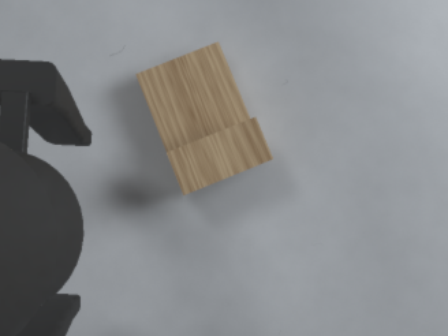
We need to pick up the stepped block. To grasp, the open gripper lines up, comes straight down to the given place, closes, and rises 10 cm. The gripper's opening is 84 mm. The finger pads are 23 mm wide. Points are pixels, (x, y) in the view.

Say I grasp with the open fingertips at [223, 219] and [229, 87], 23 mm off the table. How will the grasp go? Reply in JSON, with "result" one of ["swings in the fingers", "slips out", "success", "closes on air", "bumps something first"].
{"result": "success"}
